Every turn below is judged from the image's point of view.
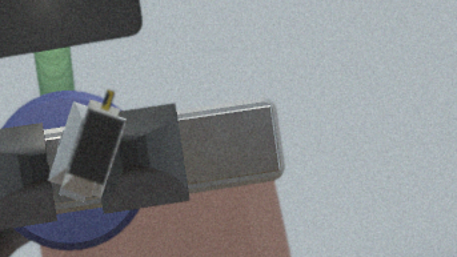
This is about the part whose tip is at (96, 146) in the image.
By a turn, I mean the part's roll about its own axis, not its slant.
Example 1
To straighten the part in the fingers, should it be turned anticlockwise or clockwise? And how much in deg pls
27 deg anticlockwise

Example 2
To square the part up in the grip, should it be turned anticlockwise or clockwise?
Anticlockwise
